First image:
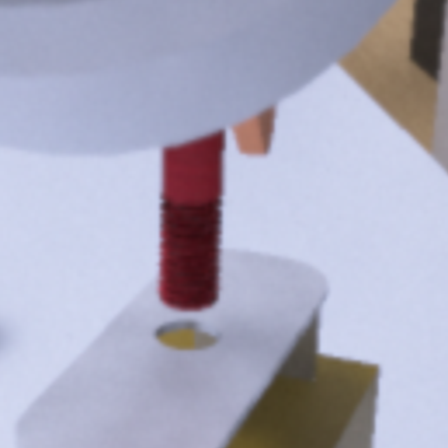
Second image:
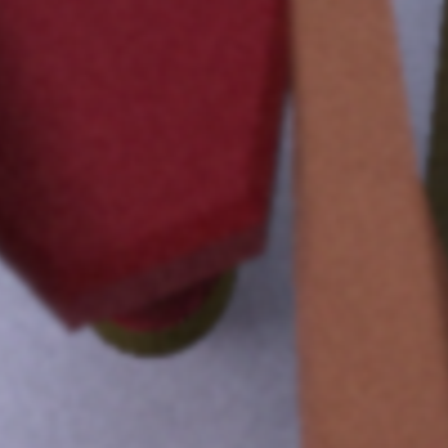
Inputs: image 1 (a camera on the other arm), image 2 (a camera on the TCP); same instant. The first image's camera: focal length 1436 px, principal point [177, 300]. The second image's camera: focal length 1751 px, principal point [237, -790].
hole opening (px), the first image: [187, 335]
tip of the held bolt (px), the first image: [188, 299]
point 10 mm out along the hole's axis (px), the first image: [189, 288]
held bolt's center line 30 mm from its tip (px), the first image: [193, 150]
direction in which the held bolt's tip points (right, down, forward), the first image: [-0.02, 0.90, 0.43]
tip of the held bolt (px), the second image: [149, 238]
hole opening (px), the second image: [154, 258]
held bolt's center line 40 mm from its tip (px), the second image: [113, 97]
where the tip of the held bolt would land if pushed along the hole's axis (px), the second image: [154, 258]
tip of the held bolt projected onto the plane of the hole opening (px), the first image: [187, 335]
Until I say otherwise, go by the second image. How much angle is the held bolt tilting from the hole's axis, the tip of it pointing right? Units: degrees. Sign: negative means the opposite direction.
0.0
